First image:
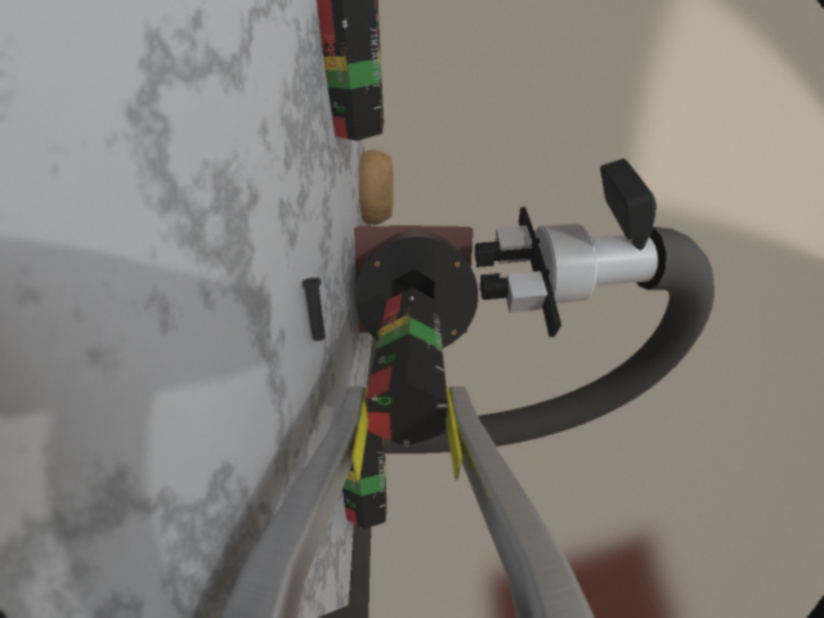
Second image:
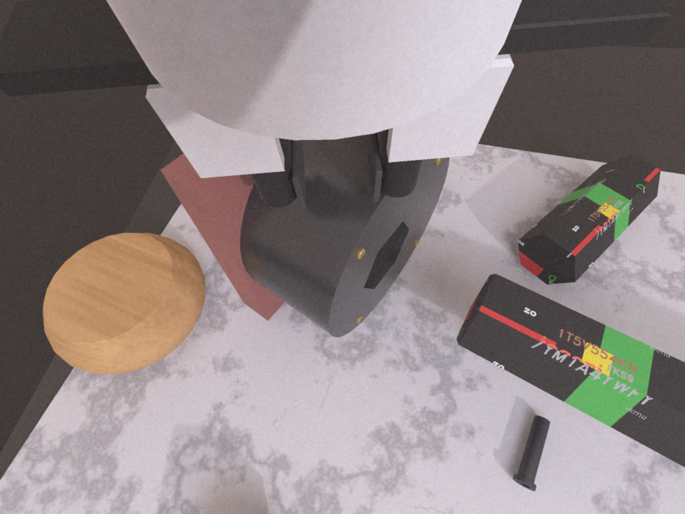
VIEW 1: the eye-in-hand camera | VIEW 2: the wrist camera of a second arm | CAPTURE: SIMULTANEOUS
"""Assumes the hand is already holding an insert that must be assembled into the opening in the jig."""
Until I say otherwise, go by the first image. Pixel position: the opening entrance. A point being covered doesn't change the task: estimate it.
(413, 293)
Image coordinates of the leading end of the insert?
(412, 313)
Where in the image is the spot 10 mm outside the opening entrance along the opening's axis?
(413, 296)
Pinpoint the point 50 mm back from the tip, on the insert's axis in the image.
(409, 354)
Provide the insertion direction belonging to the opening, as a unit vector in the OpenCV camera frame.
[0.01, -0.33, 0.94]
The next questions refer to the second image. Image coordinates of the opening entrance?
(387, 257)
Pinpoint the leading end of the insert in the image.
(474, 308)
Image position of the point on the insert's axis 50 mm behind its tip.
(592, 367)
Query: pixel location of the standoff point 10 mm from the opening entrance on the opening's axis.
(405, 267)
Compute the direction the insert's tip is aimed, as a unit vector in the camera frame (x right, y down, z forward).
[-0.85, -0.44, 0.27]
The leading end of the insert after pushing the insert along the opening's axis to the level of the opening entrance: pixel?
(388, 257)
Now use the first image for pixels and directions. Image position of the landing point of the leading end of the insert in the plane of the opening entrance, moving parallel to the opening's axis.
(411, 293)
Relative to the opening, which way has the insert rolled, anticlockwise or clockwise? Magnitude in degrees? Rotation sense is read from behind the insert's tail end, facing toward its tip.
0.0°
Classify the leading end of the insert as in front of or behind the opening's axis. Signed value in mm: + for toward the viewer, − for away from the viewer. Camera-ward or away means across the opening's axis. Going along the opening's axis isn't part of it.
-1
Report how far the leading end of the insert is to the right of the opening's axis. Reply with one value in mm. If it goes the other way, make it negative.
-1
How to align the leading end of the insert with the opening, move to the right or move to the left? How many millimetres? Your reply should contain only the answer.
Right, 1 mm
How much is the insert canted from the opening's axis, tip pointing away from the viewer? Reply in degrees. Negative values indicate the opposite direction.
-5.0
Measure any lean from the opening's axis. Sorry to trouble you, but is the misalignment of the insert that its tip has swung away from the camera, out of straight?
No
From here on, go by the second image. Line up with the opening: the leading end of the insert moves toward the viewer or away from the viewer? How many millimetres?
Toward, 1 mm
